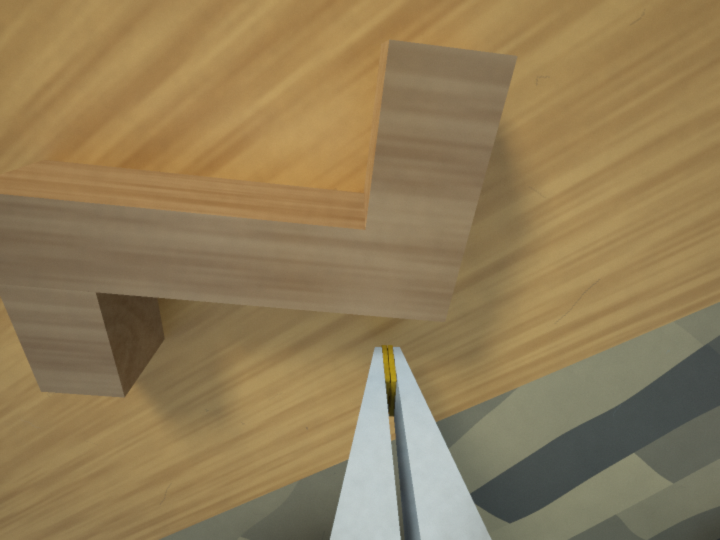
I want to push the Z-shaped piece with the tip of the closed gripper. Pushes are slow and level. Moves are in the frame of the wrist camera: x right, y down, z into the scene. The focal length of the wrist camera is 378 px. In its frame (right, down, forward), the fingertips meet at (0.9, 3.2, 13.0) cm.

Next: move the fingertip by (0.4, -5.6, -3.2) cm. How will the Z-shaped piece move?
It slides, and turns counterclockwise by about 30° (seen from above).

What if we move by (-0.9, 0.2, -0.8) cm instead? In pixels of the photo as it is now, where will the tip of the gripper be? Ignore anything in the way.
(358, 374)

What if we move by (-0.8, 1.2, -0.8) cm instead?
(362, 405)
